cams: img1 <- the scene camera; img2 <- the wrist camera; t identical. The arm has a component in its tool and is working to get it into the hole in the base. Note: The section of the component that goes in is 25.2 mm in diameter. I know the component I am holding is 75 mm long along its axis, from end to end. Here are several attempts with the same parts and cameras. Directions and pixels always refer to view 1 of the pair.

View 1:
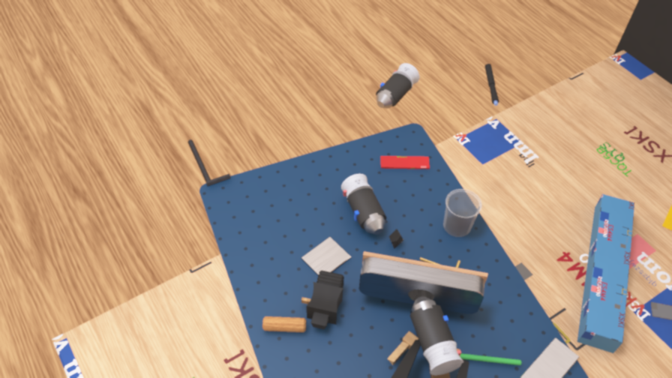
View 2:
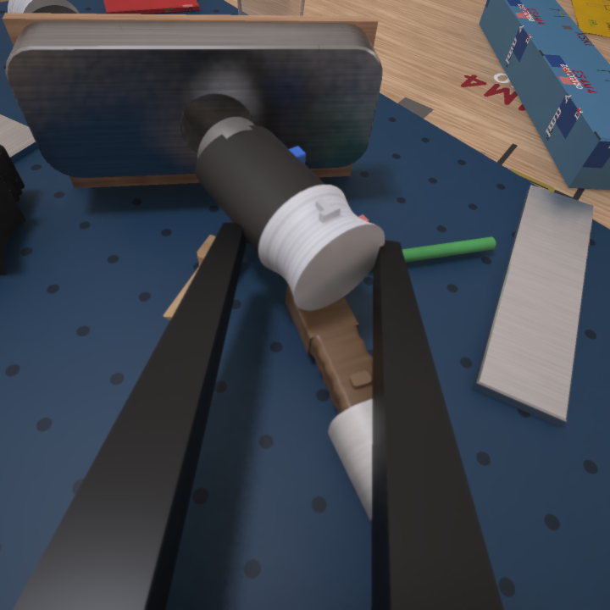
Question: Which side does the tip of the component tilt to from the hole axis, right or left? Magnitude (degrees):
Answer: Left, 26°

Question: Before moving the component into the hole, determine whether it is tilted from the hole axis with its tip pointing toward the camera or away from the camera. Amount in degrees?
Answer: Toward, 3°

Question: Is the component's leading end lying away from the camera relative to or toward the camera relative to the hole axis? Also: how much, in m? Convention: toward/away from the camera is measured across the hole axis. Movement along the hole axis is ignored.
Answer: Away, 0.0020 m

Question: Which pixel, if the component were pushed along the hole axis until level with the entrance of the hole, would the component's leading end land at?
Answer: (420, 297)

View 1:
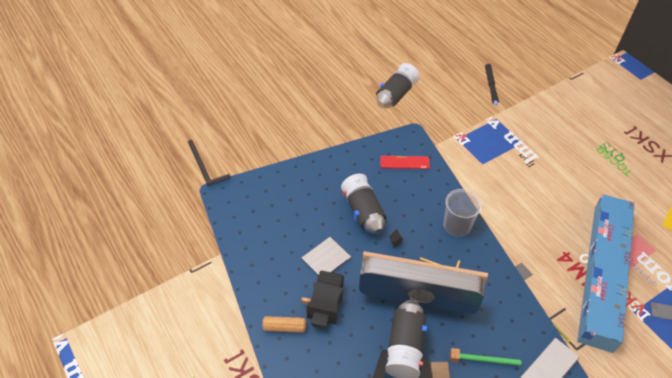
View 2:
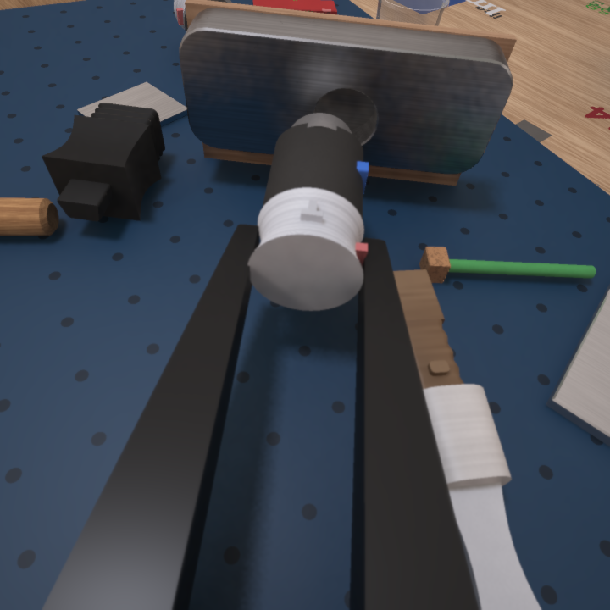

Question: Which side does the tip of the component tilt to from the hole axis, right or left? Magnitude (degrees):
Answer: 0°

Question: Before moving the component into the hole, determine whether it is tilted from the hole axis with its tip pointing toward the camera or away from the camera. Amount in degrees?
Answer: 0°

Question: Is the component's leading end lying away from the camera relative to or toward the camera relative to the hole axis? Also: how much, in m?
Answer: Toward, 0.0005 m

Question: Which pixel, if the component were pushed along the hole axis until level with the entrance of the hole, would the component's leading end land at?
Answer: (412, 294)

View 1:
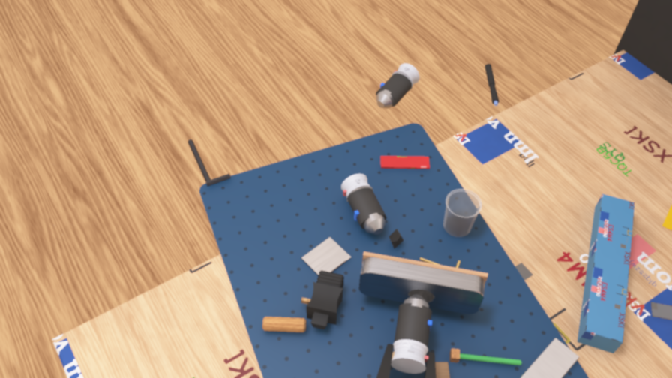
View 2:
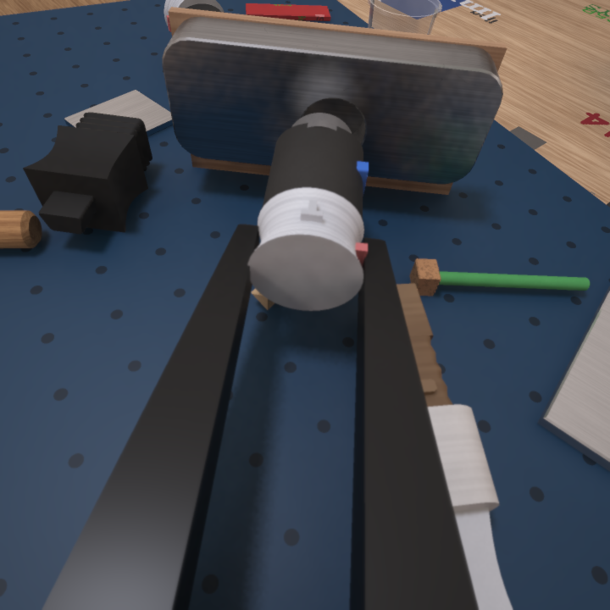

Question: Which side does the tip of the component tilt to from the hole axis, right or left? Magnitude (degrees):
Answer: 0°

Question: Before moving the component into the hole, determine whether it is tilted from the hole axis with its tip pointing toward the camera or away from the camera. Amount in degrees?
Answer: 0°

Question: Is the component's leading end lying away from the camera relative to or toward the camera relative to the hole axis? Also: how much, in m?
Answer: Toward, 0.0011 m

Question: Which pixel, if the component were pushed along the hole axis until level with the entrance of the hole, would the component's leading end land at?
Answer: (417, 295)

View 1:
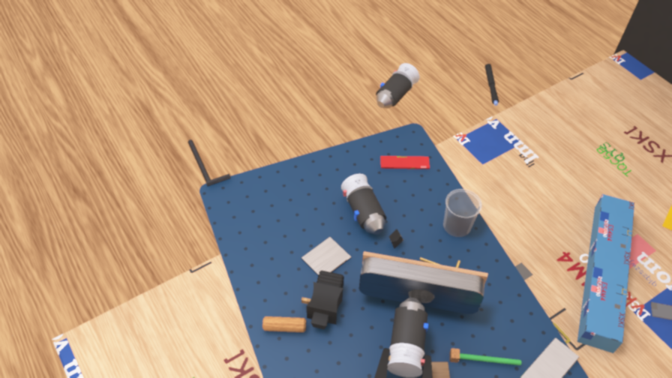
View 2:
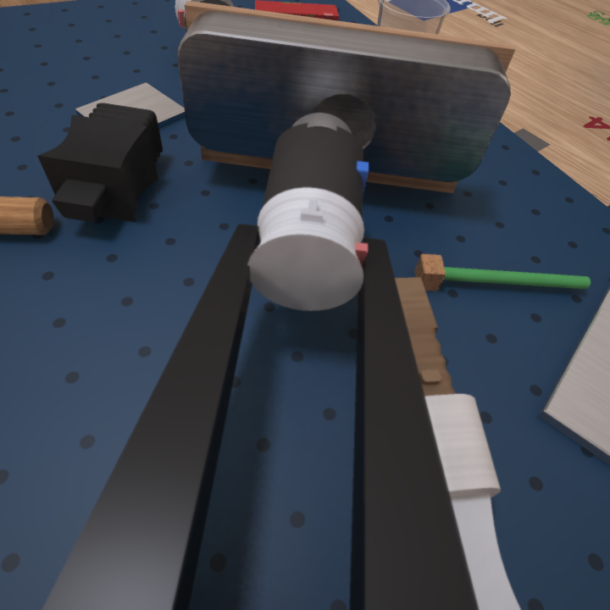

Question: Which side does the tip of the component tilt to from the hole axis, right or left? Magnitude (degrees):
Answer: Left, 1°

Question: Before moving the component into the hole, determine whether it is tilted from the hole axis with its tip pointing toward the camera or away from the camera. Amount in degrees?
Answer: 0°

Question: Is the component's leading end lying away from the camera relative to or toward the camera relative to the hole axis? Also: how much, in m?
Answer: Toward, 0.0017 m

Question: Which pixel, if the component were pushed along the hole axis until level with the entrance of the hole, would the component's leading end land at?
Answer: (413, 294)

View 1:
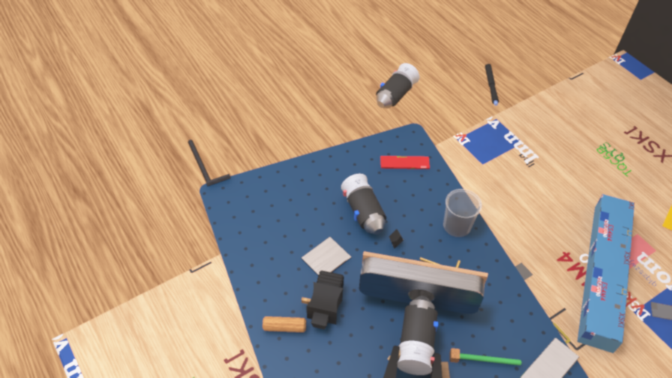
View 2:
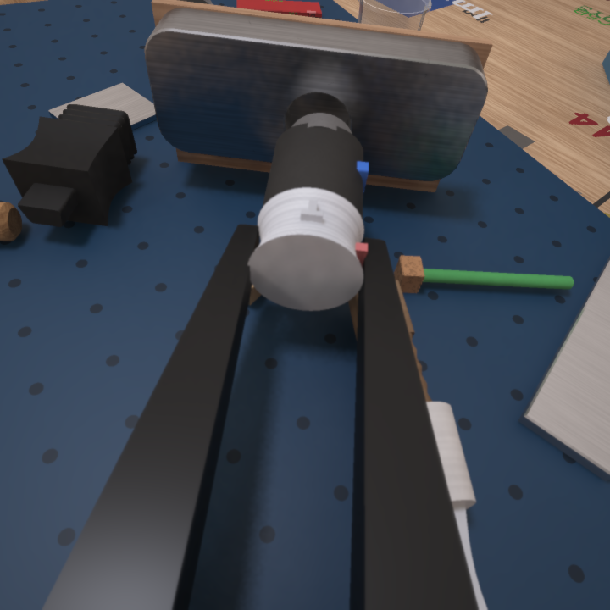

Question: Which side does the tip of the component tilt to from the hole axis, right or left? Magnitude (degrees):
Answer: 0°

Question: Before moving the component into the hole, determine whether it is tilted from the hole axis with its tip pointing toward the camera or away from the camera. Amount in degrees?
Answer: 0°

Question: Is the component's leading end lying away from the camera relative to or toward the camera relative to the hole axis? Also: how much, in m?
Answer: Away, 0.0009 m

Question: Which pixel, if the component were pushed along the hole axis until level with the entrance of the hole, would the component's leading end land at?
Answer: (423, 296)
